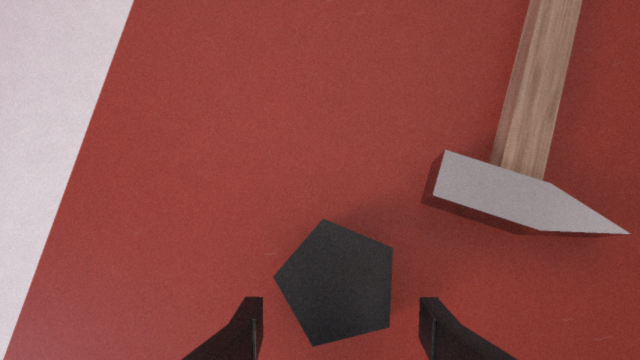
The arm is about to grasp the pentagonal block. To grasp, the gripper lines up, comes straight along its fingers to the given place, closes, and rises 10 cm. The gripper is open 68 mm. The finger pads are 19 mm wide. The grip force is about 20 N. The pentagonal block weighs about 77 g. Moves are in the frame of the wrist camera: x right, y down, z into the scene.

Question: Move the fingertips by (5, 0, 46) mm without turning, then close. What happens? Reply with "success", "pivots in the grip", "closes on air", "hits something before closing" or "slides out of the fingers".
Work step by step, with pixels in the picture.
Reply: Open fingertips: (284, 288) and (406, 288)
Their height above the table: 18 mm
Way in: a finger hits the pentagonal block at (281, 291).
Answer: hits something before closing

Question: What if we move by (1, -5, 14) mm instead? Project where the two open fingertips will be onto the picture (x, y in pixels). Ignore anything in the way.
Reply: (269, 295) and (413, 295)

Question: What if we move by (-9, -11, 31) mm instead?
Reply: (254, 274) and (387, 275)
